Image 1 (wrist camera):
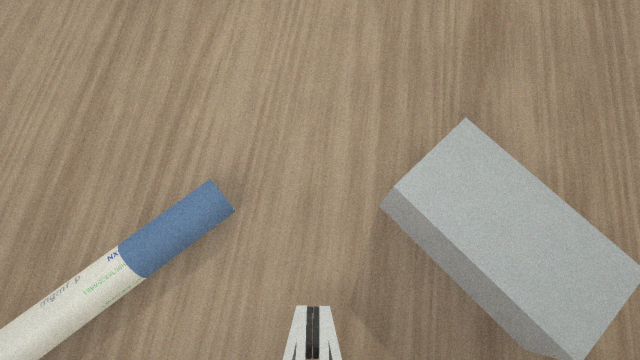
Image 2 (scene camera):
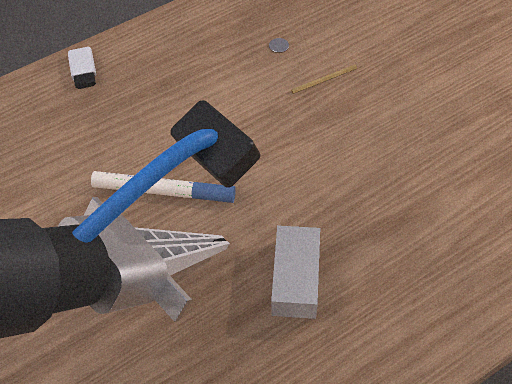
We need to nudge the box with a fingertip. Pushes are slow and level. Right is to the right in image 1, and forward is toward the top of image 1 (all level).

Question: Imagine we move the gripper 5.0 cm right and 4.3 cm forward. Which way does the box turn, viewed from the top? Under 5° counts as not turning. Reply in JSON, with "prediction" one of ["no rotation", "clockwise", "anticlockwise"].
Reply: {"prediction": "clockwise"}
